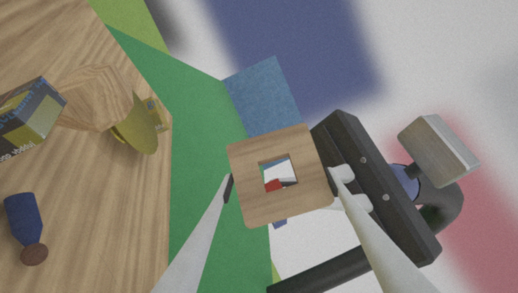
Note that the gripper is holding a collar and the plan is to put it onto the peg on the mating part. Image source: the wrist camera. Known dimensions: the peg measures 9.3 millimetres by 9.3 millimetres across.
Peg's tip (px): (273, 189)
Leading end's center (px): (278, 175)
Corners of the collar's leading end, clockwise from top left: (227, 149), (305, 127), (333, 204), (248, 230)
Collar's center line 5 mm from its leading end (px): (277, 173)
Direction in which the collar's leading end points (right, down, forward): [0.09, 0.33, 0.94]
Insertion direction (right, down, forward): [0.07, 0.37, 0.93]
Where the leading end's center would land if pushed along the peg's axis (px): (278, 177)

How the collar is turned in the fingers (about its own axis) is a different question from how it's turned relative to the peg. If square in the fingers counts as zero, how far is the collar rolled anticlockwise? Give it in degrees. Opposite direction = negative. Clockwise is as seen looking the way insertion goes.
13

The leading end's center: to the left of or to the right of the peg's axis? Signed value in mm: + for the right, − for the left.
3.1

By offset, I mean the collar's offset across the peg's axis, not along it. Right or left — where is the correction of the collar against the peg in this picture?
Left

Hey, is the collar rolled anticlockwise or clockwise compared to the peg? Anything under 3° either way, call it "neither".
Clockwise

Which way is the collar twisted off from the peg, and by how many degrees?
Clockwise, 8°

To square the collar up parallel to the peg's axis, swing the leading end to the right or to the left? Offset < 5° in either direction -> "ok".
ok

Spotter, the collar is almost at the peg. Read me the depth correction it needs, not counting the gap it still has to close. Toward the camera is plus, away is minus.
+6.2 mm

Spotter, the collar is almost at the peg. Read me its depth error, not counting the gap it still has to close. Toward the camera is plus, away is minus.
-6.2 mm
